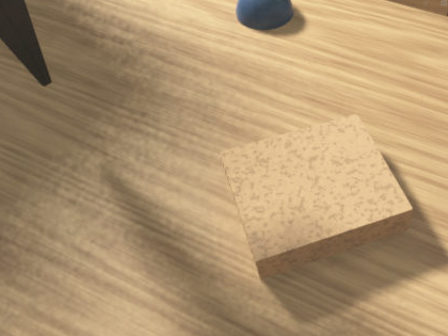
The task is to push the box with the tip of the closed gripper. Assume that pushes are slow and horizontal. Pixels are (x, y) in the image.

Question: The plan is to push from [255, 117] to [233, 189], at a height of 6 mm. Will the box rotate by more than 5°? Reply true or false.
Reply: true

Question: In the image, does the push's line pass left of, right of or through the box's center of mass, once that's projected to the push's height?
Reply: Left of it

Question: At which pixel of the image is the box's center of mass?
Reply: [312, 190]

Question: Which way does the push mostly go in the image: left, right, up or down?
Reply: down
